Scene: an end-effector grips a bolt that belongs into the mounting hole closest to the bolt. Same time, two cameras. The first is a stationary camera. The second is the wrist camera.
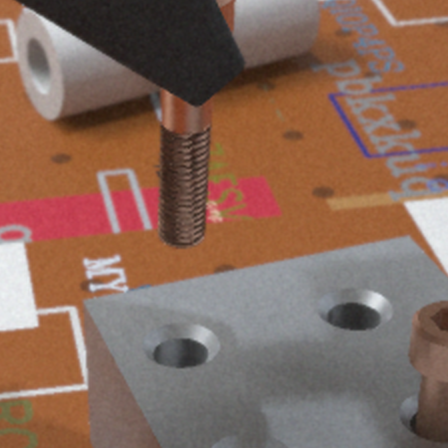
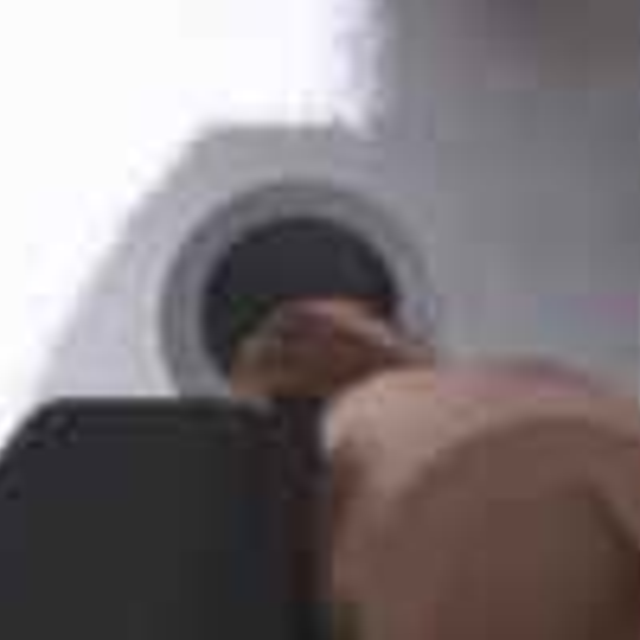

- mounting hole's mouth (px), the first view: (180, 345)
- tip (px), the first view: (181, 234)
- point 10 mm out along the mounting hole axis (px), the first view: (180, 296)
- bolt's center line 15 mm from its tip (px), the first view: (184, 159)
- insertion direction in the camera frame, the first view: [0.04, 0.80, 0.59]
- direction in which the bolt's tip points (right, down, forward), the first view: [0.01, 0.71, 0.70]
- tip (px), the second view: (324, 393)
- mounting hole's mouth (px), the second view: (300, 320)
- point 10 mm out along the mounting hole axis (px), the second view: (297, 349)
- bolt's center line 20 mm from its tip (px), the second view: (403, 468)
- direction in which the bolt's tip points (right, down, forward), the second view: [-0.23, -0.04, 0.97]
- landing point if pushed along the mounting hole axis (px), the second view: (326, 321)
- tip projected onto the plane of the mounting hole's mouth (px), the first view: (181, 349)
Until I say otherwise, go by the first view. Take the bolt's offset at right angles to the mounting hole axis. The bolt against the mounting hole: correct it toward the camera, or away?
away
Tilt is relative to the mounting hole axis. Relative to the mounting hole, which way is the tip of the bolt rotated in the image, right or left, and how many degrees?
Left, 2 degrees
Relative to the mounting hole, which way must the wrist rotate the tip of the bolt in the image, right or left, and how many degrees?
Right, 2 degrees
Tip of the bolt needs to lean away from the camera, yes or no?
No
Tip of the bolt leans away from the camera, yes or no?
Yes
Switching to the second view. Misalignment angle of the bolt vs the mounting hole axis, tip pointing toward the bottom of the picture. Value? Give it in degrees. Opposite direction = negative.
1
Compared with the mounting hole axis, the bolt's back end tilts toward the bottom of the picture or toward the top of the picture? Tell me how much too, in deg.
1° up
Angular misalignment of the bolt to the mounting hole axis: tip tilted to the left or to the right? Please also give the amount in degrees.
8° left
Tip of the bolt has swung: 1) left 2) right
1
